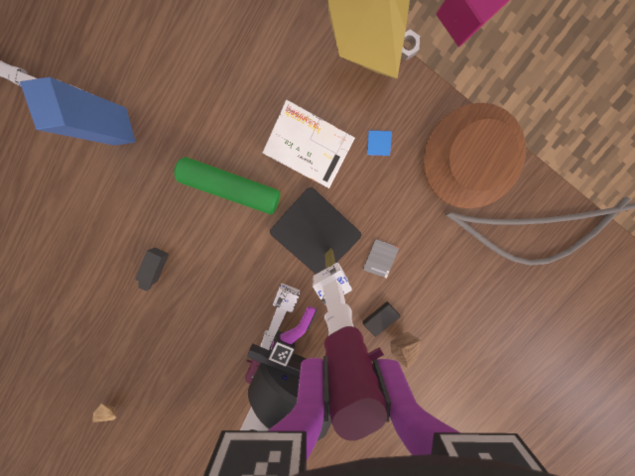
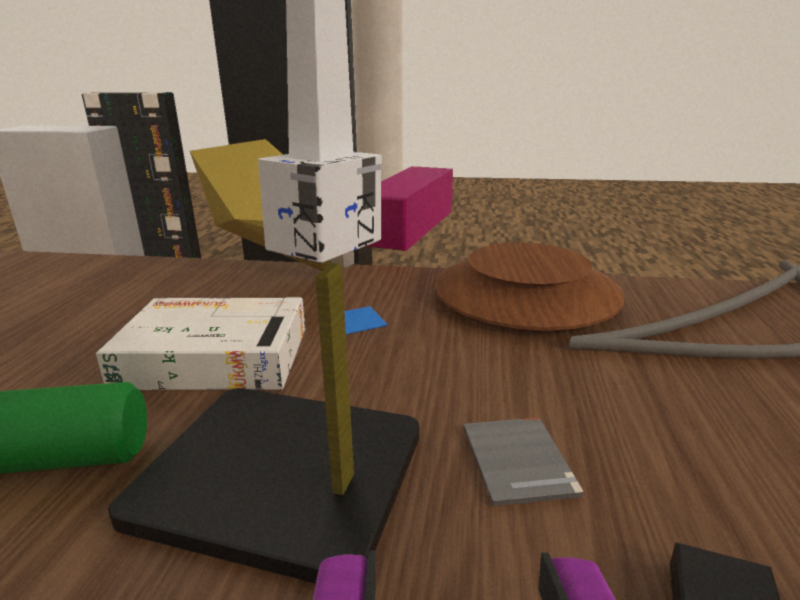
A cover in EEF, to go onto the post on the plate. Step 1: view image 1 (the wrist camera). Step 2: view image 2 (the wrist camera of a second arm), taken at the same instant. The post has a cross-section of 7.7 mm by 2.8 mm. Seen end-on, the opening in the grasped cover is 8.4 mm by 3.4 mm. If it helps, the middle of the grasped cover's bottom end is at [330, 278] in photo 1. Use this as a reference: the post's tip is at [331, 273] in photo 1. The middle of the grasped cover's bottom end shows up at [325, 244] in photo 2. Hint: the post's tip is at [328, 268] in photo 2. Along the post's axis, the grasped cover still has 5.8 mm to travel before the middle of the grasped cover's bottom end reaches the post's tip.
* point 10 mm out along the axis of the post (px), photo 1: [332, 278]
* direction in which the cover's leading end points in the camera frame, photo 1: [-0.04, -0.19, 0.98]
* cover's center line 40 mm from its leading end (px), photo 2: [316, 23]
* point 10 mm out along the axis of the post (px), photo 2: [325, 222]
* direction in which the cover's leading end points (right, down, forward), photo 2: [-0.02, 0.92, 0.38]
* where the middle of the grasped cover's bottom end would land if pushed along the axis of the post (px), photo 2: [327, 271]
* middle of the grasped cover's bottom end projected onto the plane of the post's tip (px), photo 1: [330, 275]

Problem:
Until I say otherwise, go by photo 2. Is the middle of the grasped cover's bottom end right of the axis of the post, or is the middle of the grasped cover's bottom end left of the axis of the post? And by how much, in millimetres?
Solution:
left, 0.4 mm

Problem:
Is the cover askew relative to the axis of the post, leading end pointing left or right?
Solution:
left

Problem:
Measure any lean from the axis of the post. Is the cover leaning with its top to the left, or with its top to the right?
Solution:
Top to the right

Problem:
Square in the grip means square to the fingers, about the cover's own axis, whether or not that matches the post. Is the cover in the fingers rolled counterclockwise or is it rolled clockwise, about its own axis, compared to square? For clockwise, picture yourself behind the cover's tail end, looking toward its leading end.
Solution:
counterclockwise

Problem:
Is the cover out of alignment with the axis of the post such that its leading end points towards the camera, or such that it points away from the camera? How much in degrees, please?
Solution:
towards, 1°

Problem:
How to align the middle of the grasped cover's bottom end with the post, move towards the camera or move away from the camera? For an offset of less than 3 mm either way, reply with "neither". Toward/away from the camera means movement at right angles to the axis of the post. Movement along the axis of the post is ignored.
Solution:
neither

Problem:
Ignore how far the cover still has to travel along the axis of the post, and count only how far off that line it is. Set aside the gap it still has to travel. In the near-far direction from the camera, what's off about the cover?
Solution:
It's too near the camera.

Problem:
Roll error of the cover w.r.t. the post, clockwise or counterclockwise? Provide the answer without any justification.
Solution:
clockwise

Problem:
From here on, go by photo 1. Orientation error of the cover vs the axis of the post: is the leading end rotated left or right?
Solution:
left
